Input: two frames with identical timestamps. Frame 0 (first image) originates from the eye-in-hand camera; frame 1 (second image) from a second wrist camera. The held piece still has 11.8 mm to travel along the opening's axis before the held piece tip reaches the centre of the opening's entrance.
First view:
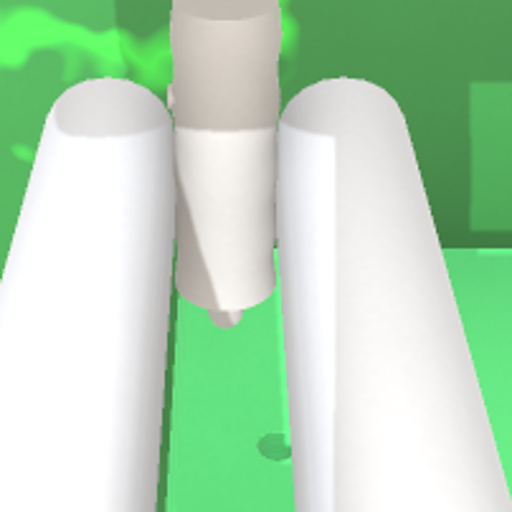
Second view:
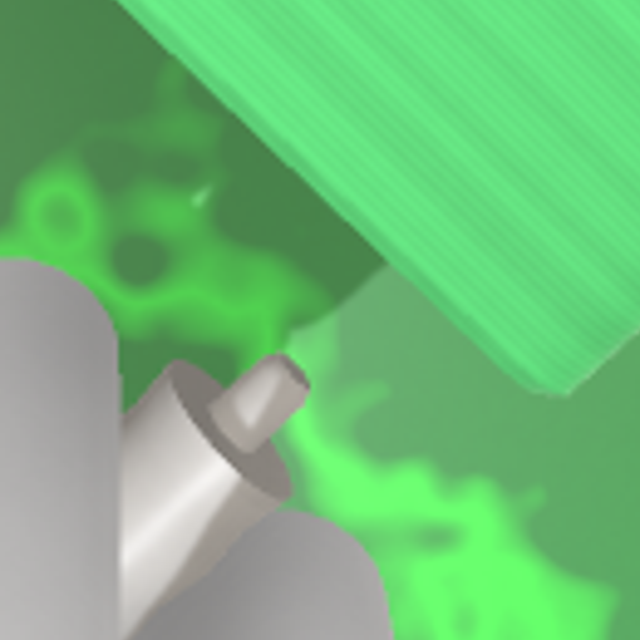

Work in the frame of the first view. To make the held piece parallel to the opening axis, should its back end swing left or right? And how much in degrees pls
0°
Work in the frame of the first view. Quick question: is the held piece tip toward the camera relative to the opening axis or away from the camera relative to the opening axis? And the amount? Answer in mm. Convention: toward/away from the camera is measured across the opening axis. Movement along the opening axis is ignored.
away, 4.8 mm
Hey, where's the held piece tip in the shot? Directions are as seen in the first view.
(225, 319)
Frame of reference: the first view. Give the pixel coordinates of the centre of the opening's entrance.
(277, 445)
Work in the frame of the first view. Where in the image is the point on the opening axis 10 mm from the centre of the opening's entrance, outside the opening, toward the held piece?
(279, 367)
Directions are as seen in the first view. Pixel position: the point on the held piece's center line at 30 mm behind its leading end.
(225, 49)
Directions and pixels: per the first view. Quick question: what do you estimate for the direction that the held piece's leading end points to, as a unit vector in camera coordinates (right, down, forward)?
[0.00, 0.90, 0.43]
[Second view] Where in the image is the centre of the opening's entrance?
(391, 200)
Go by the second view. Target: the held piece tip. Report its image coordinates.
(294, 370)
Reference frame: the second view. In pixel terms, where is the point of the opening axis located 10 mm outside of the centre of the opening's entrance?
(257, 324)
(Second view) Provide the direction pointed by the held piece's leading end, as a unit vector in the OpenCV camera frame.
[0.71, -0.69, -0.15]
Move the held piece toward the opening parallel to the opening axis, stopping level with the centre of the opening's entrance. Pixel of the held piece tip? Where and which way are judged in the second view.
(447, 230)
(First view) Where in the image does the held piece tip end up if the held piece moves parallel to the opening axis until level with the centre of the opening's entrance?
(225, 410)
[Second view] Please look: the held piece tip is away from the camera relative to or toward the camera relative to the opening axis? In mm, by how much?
away, 6.4 mm
